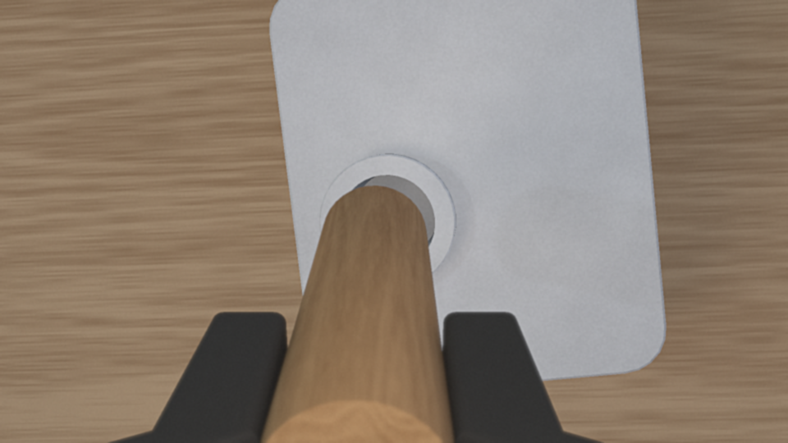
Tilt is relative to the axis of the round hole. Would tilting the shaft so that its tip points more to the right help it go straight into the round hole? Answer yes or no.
yes
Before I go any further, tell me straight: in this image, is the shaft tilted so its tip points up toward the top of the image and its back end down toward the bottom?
Yes
